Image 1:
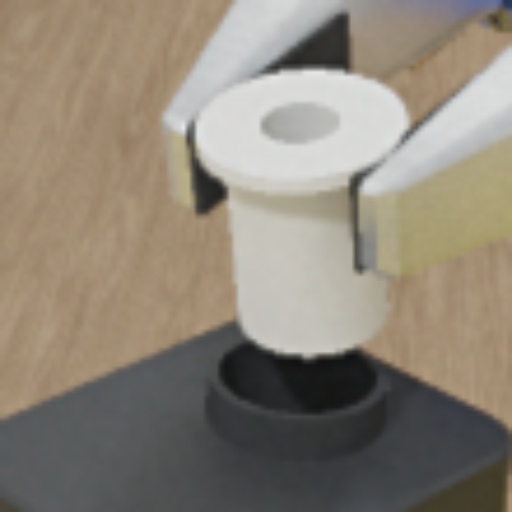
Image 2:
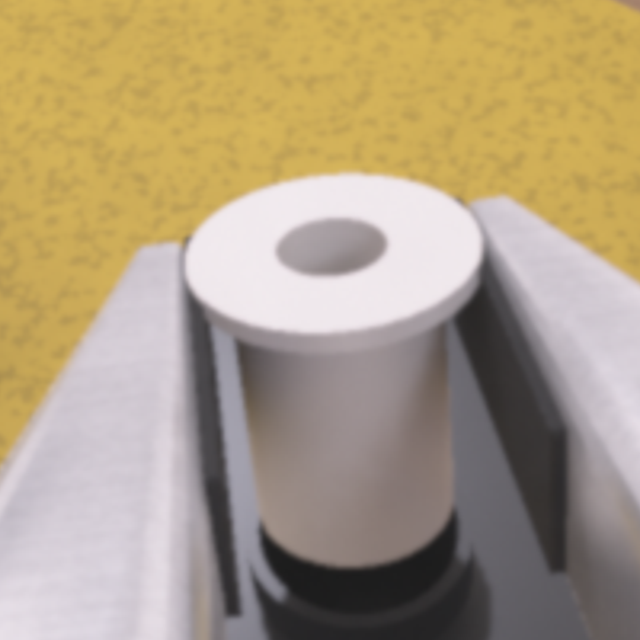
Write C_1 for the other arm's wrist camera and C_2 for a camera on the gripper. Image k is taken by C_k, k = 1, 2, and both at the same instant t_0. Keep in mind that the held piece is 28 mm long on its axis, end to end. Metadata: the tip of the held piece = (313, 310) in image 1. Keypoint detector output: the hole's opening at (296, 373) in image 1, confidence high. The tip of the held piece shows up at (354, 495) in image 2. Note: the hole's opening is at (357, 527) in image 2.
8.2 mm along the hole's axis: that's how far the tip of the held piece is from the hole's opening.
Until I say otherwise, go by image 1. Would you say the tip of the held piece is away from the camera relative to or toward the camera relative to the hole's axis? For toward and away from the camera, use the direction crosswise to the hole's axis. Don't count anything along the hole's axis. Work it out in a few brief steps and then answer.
Image 1: bottom at (313, 310), hole at (296, 373)
Image 2: bottom at (354, 495), hole at (357, 527)
Let g be the gap along the axis, d the offset away from image 1's camera, and s the offset to the right in image 1
s ≈ 1.5 mm
In image 1 it looks 8.0 mm out along the axis: 0.87 g + 0.49 d = 8.0
In image 2 it looks 3.0 mm out along the axis: 0.59 g - 0.62 d - 0.51 s = 3.0
Solving: g = 8.2 mm, d = 1.7 mm
Final answer: away
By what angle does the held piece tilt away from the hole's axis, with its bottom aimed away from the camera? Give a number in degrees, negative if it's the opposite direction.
8
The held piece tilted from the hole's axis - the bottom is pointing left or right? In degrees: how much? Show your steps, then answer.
Bottom at (313, 310)
20 mm back along its center line: (303, 178)
If it were straight, that would be at (322, 167)
The difference has a component of 18.0 px left
At about 8.32 px/mm, that's 18.0 / 8.32 = 2.2 mm
Its back end leans asin(2.2 / 20) = 6° that way, so its bottom points right
Final answer: right, 6°
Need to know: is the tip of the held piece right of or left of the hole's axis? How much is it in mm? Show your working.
Bottom at (313, 310), hole at (296, 373)
Gap along the axis ≈ 8.2 mm
Pushed straight in, it lands at (309, 367)
Its miss has a component of 12.0 px right
Scale that way ≈ 7.94 px/mm
Offset = 12.0 / 7.94 = 1.5 mm
Final answer: right, 1.5 mm
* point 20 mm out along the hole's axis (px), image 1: (305, 233)
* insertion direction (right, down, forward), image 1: [0.02, 0.90, 0.44]
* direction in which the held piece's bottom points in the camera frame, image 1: [0.16, 0.83, 0.54]
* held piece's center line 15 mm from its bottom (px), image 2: (342, 368)
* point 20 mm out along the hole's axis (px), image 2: (345, 393)
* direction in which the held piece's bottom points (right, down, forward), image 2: [0.12, 0.86, 0.50]
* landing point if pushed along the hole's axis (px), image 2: (359, 546)
